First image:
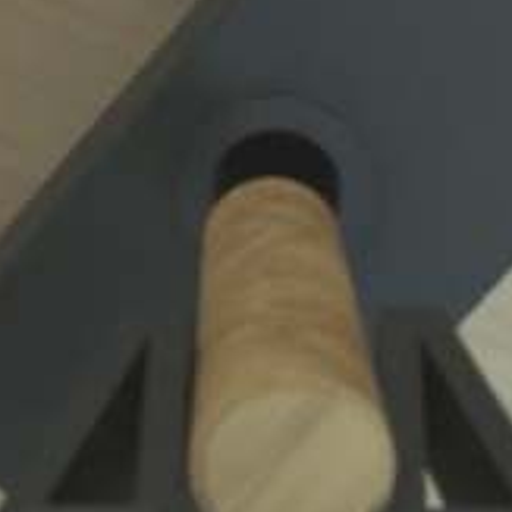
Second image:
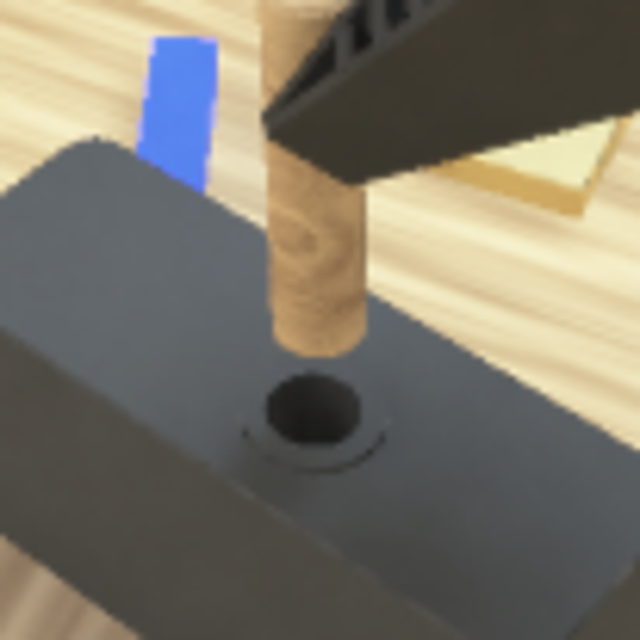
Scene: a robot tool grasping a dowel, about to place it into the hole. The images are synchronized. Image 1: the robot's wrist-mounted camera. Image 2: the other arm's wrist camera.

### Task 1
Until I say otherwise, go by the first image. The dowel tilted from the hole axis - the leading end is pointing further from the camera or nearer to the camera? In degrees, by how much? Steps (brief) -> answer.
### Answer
If it were straight, the dowel would be seen about 17° from end-on
It's seen about 14° from end-on
Its back end leans 17 - 14 = 3° nearer to the camera, so its leading end points further from the camera
Answer: 3° further
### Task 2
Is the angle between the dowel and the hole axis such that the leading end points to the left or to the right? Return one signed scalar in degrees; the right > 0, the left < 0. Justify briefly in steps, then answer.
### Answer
Leading end at (271, 241)
50 mm back along its center line: (289, 434)
If it were straight, that would be at (256, 469)
The difference has a component of 30.3 px to the right
At about 15.87 px/mm, that's 30.3 / 15.87 = 1.9 mm
Its back end leans asin(1.9 / 50) = 2° that way, so its leading end points to the left
Answer: -2
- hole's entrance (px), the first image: (276, 192)
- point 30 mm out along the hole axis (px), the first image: (270, 286)
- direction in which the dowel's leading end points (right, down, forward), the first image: [-0.05, -0.18, 0.98]
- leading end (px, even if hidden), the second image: (319, 328)
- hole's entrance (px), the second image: (313, 409)
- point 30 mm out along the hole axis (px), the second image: (320, 250)
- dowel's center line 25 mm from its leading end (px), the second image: (315, 183)
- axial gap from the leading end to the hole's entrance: 15.9 mm
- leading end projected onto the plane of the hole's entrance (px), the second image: (316, 410)
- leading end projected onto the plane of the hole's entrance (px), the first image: (274, 195)
